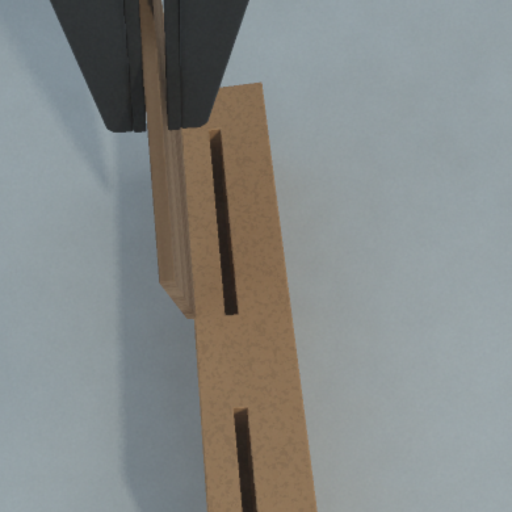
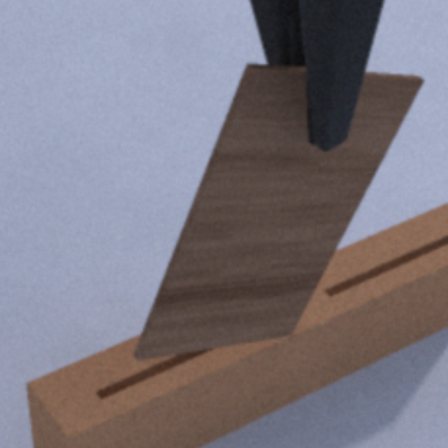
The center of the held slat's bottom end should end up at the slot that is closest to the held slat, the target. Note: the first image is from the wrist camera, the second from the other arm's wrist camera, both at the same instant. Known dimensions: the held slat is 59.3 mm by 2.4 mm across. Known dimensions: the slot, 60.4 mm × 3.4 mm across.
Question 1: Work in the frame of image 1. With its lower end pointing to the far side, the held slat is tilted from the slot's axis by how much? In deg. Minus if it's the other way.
19.4
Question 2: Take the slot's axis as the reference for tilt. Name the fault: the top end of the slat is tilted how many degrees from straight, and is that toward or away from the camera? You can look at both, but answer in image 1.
19.4 degrees toward the camera
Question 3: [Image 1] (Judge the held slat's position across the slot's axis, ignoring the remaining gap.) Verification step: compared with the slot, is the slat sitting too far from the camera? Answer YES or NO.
NO
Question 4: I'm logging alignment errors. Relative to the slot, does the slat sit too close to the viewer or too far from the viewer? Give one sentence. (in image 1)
It sits too close to the viewer.
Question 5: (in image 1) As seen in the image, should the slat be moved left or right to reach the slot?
Right
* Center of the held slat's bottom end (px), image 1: (182, 207)
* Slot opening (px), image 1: (222, 216)
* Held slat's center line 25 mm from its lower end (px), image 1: (176, 184)
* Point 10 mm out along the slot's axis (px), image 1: (221, 197)
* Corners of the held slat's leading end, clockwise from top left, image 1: (169, 100), (178, 99), (196, 317), (187, 318)
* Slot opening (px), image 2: (183, 357)
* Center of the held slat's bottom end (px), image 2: (216, 345)
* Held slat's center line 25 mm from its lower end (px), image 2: (248, 275)
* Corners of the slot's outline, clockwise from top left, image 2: (95, 391), (260, 318), (266, 324), (100, 399)
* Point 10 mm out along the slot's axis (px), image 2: (185, 334)
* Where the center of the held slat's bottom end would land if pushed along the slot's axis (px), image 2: (213, 374)
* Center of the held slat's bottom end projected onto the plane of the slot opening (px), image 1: (186, 231)
